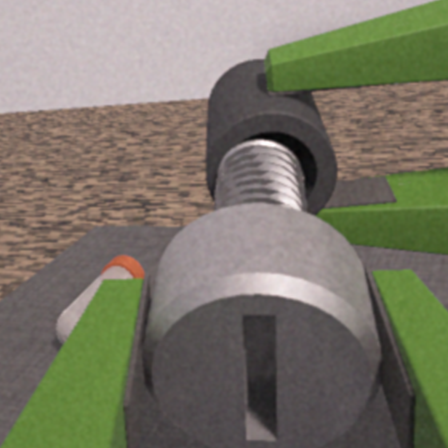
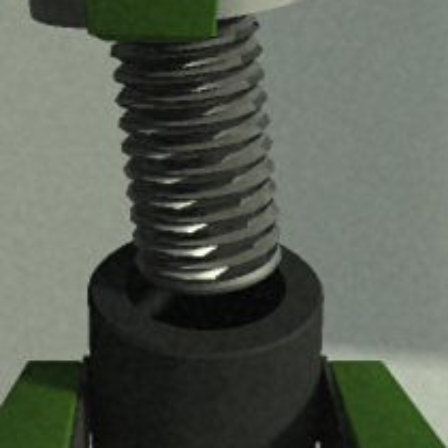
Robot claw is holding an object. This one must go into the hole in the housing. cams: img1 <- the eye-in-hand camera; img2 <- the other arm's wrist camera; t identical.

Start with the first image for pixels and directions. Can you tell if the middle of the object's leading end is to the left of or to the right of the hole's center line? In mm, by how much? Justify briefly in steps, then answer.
Tip at [259, 174], hole at [271, 173]
Gap along the axis ≈ 1.1 mm
Pushed straight in, it lands at [259, 172]
Its miss has a component of 11.8 px to the left
Scale that way ≈ 5.37 px/mm
Offset = 11.8 / 5.37 = 2.2 mm
Answer: Left, 2.2 mm
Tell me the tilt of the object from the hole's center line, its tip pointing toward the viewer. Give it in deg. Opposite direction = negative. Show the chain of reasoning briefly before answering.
Tip at [259, 174]
30 mm back along its center line: [260, 294]
If it were straight, that would be at [273, 273]
The difference has a component of 20.0 px away from the viewer
At about 6.13 px/mm, that's 20.0 / 6.13 = 3.3 mm
Its tail end leans asin(3.3 / 30) = 6° that way, so its tip points toward the viewer
Answer: 6
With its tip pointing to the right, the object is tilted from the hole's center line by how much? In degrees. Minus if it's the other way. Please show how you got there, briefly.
Tip at [259, 174]
30 mm back along its center line: [260, 294]
If it were straight, that would be at [273, 273]
The difference has a component of 16.0 px to the left
At about 7.0 px/mm, that's 16.0 / 7.0 = 2.3 mm
Its tail end leans asin(2.3 / 30) = 4° that way, so its tip points to the right
Answer: 4
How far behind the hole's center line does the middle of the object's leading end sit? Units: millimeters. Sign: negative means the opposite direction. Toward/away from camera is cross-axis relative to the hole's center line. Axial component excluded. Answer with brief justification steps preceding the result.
The first image: tip at [259, 174], hole at [271, 173]
The second image: tip at [209, 262], hole at [205, 282]
Let g be the gap along the axis, d the offset away from the first image's camera, and s the offset to the right in the first image
s ≈ -2.2 mm
In the first image it looks -0.1 mm out along the axis: 0.46 g + 0.89 d + 0.02 s = -0.1
In the second image it looks 2.1 mm out along the axis: 0.85 g - 0.05 d - 0.52 s = 2.1
Solving: g = 1.1 mm, d = -0.6 mm
Answer: -0.6
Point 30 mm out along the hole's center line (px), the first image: [288, 270]
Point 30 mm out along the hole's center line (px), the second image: [208, 7]
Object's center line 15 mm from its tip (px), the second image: [194, 129]
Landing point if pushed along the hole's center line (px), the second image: [209, 271]
